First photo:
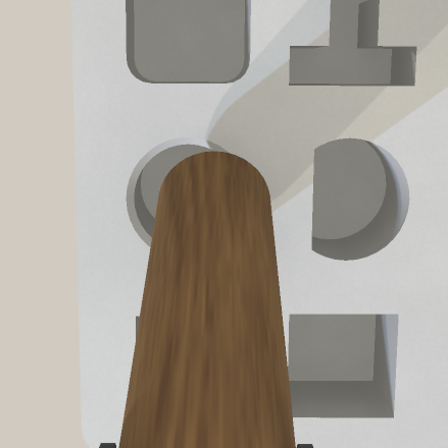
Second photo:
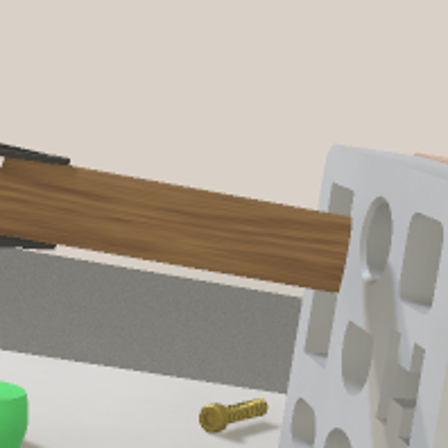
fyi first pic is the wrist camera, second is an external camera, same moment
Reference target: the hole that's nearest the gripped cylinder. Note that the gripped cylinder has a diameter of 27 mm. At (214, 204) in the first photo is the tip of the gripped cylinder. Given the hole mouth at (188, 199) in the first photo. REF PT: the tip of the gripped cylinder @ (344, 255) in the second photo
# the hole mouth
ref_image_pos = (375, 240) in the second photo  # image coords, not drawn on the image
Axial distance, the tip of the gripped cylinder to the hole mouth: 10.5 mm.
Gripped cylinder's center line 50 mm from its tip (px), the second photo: (200, 229)
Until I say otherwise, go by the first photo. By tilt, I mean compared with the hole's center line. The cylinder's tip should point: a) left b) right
a
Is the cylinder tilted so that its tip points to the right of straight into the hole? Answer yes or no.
yes
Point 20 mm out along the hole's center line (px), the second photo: (321, 233)
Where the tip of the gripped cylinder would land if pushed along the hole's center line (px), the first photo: (213, 198)
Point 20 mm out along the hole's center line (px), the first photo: (187, 211)
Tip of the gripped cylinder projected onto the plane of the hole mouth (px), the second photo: (372, 258)
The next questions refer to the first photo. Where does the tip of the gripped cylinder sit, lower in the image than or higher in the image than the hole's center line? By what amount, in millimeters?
Higher, 0.3 mm
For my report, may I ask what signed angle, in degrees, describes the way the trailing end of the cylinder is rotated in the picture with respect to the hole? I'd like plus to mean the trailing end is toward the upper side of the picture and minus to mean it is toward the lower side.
-16°
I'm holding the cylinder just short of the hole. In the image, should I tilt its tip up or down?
Down
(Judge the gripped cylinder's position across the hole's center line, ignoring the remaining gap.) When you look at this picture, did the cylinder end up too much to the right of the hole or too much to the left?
right
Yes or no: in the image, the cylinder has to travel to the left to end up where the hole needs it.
Yes
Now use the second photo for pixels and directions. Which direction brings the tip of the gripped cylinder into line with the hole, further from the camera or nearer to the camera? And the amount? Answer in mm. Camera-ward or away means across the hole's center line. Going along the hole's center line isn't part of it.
Nearer, 0.5 mm
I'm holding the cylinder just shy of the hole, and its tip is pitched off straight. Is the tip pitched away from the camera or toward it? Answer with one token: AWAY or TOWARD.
TOWARD
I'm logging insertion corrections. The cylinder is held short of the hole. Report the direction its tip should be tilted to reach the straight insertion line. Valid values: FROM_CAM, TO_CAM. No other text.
FROM_CAM
